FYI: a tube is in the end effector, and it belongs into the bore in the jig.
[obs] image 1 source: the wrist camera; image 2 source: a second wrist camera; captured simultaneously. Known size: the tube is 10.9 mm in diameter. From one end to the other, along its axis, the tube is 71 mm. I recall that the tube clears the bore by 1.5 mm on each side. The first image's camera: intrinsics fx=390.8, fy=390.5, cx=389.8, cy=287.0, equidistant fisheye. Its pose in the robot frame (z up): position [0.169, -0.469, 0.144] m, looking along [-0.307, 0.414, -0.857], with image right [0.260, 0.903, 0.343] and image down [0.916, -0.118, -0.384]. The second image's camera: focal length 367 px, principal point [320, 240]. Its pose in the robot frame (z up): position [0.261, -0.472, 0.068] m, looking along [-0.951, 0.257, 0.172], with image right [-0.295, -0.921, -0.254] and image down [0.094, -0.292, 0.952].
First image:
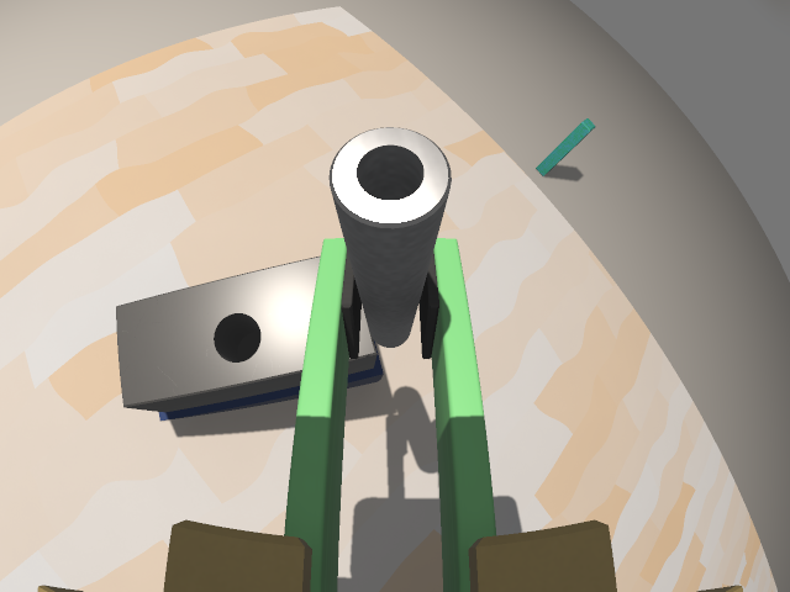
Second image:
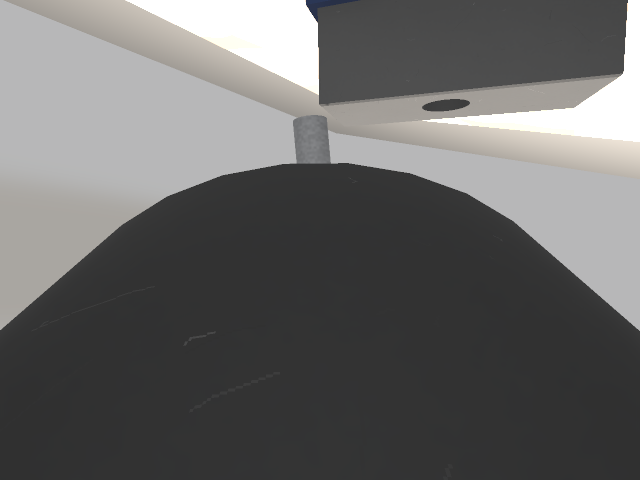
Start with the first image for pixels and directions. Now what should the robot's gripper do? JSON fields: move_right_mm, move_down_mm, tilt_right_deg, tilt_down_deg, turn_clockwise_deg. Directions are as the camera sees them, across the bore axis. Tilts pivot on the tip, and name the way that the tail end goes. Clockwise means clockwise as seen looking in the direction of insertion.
{"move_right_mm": -41.5, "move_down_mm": 3.6, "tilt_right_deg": 4, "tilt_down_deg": -3, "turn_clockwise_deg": 0}
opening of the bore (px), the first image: [237, 337]
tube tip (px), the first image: [390, 327]
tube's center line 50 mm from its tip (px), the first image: [390, 258]
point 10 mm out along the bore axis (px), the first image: [225, 328]
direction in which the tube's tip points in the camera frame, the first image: [0.00, 0.29, 0.96]
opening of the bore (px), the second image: [445, 105]
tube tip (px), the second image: [309, 120]
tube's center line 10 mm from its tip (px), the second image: [312, 152]
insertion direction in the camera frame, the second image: [-0.02, -1.00, -0.09]
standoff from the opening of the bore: 0.26 cm
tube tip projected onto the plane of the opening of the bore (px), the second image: [309, 112]
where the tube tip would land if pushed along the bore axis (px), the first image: [389, 329]
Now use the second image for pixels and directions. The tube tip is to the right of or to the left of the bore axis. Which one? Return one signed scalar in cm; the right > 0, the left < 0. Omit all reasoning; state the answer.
-4.17
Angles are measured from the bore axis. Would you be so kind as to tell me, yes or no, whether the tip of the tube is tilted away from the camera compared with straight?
Yes
